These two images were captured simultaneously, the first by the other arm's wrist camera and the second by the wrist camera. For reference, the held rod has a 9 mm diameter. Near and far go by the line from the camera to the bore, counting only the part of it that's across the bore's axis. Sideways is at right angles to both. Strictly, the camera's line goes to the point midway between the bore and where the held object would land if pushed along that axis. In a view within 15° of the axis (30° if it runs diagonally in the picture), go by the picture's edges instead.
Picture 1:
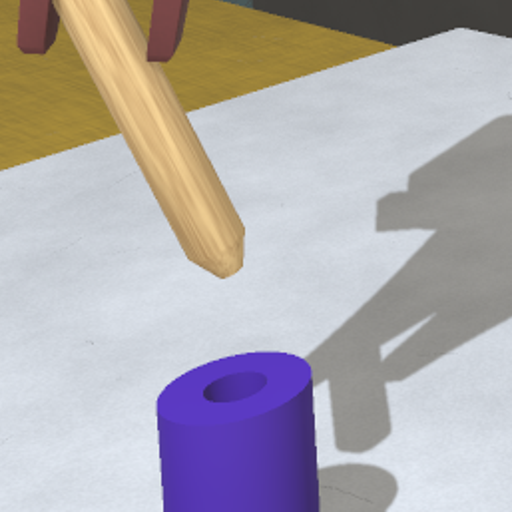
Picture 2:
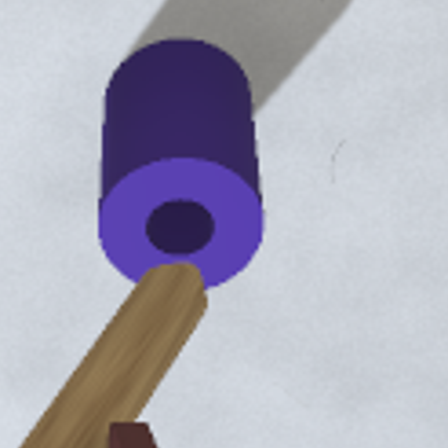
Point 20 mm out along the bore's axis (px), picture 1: (227, 265)
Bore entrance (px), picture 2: (180, 227)
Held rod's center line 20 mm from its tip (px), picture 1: (175, 164)
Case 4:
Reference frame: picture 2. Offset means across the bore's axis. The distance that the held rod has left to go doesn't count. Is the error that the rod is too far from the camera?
No
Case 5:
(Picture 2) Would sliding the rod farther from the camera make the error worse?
No
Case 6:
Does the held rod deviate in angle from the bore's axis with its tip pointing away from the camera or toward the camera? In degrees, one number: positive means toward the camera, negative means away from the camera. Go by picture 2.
-4
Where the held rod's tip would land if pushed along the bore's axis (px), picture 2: (184, 201)
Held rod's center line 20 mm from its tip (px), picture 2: (130, 358)
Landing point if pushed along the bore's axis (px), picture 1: (238, 373)
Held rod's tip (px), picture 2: (187, 274)
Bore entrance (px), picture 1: (235, 386)
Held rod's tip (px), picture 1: (231, 271)
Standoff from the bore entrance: 17.2 mm
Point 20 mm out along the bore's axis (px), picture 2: (182, 314)
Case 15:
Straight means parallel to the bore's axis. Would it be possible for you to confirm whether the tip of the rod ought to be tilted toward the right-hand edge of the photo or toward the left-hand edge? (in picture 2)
It ought to be tilted toward the left-hand edge.
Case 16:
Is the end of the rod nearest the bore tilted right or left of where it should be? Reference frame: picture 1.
right
